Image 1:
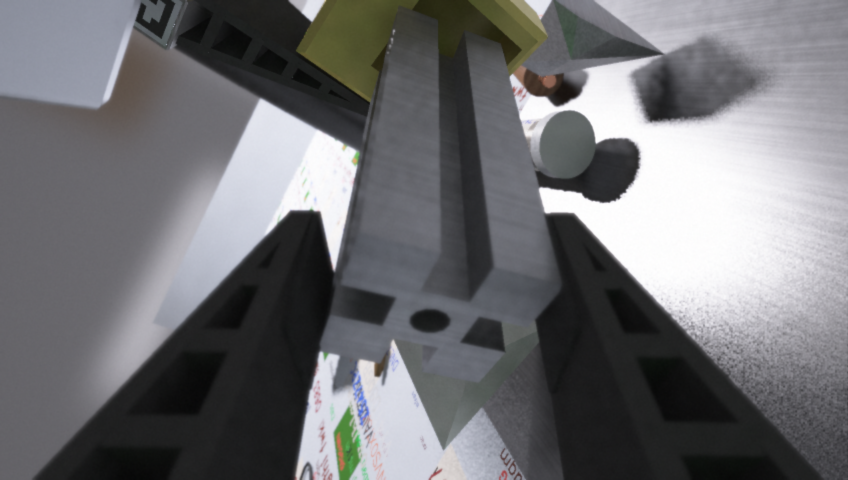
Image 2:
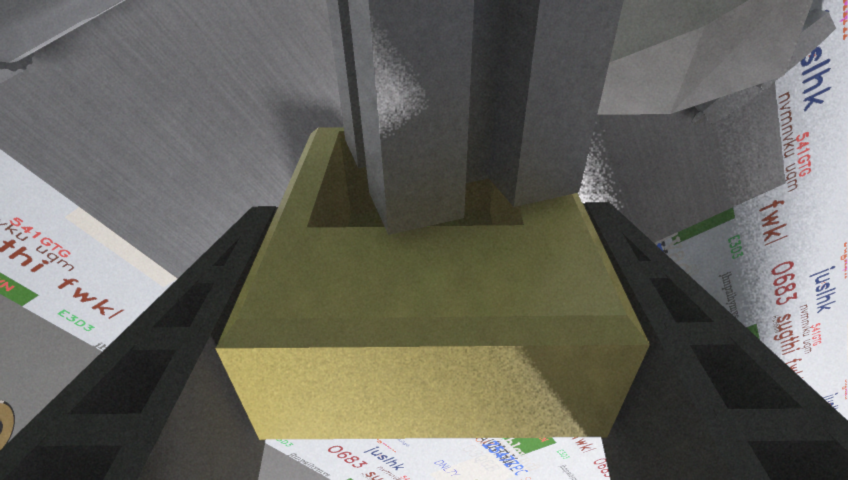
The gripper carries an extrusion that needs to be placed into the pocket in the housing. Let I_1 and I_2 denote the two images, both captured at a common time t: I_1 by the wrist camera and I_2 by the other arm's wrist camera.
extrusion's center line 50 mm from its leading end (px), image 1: x=431, y=176
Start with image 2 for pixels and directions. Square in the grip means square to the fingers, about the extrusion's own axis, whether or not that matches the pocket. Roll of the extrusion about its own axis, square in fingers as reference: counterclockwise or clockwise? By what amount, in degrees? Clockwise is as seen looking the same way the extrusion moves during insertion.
clockwise, 20°
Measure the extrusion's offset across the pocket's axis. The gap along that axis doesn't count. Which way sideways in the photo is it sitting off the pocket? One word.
right
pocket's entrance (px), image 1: x=445, y=57
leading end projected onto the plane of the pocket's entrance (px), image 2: x=450, y=170
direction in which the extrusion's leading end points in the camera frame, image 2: [0.02, 0.78, 0.62]
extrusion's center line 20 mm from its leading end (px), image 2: x=453, y=38
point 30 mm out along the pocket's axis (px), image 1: x=447, y=108
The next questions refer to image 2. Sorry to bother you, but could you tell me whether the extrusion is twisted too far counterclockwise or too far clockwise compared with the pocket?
Counterclockwise
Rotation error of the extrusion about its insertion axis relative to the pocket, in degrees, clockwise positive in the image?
-19
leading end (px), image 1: x=432, y=74
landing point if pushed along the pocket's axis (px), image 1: x=432, y=72
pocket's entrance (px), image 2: x=416, y=170
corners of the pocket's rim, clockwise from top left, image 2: x=339, y=131, x=497, y=128, x=524, y=225, x=306, y=227
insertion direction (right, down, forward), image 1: [0.02, -0.69, 0.72]
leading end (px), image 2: x=450, y=163
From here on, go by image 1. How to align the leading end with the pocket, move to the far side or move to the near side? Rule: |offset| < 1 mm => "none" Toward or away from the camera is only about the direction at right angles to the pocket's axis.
near side
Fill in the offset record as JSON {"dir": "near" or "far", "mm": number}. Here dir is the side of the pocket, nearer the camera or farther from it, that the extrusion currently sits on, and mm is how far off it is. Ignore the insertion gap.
{"dir": "far", "mm": 4.3}
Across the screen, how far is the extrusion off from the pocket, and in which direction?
3.9 mm to the left
